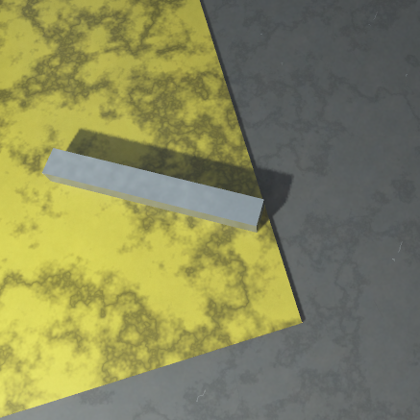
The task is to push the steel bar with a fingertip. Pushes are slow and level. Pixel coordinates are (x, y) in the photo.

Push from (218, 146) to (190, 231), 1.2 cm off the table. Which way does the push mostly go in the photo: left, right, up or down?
down

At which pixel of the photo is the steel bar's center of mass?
(154, 189)

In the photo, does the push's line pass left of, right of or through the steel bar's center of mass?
Right of it

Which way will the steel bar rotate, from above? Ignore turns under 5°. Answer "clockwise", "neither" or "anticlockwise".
clockwise
